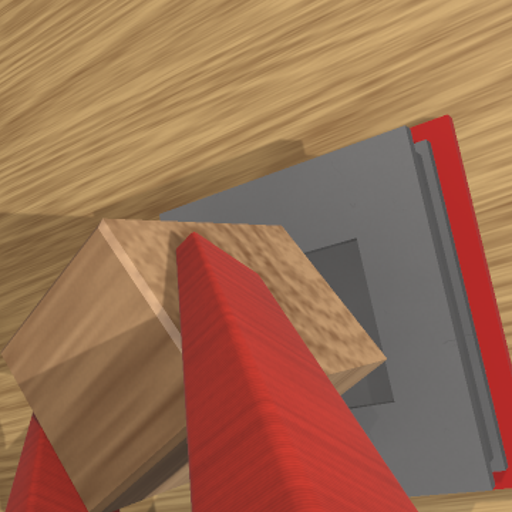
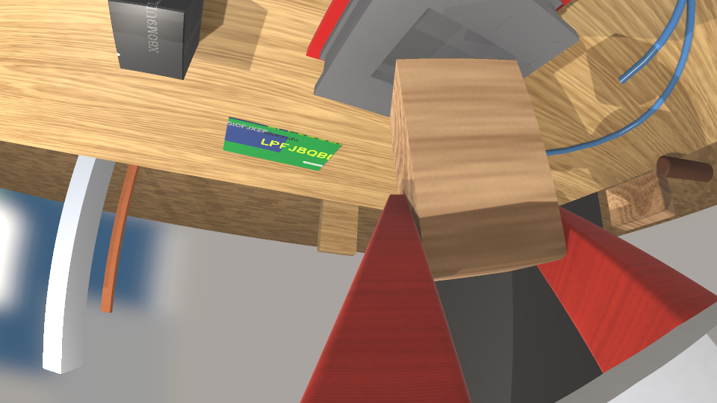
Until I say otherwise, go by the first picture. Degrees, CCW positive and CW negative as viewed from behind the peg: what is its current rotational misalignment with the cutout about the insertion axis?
26°
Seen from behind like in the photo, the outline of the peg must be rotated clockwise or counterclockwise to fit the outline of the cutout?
clockwise
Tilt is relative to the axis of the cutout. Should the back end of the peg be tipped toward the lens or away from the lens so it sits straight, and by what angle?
Toward the lens, 8°
